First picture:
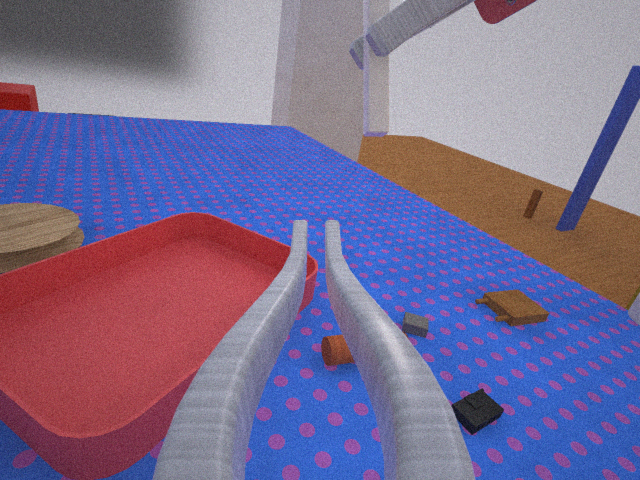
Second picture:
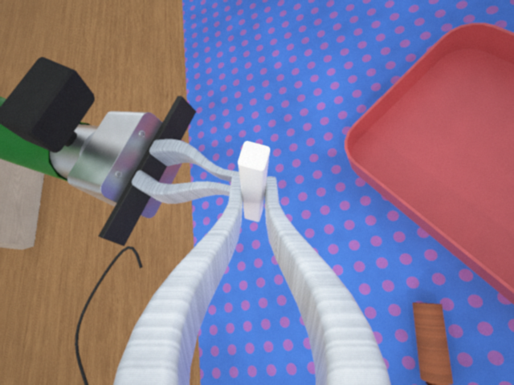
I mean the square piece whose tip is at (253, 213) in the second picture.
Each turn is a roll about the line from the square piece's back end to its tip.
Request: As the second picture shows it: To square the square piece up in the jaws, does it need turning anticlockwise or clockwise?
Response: anticlockwise
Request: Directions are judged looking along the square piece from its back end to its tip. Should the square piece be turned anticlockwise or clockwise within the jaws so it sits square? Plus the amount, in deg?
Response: anticlockwise, 16°
